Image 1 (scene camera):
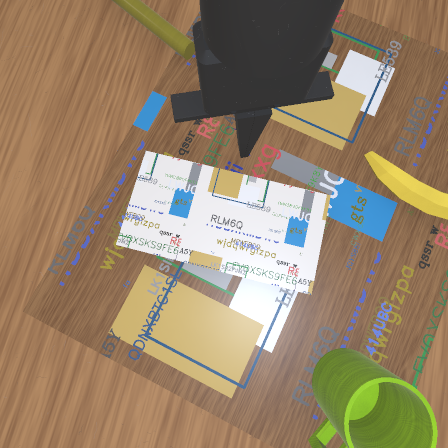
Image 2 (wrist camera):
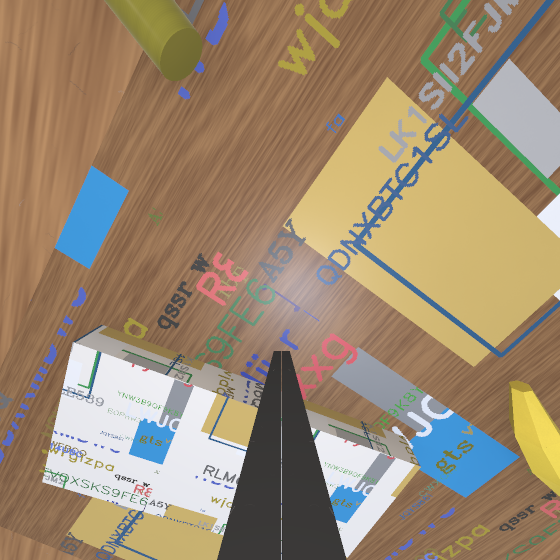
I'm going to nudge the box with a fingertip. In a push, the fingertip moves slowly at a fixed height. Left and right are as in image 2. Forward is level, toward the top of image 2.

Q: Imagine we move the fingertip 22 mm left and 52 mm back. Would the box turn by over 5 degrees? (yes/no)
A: no

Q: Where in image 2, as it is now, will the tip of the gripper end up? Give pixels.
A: (245, 436)

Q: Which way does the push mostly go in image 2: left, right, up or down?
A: down

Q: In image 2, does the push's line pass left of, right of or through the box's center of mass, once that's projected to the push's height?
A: Through it
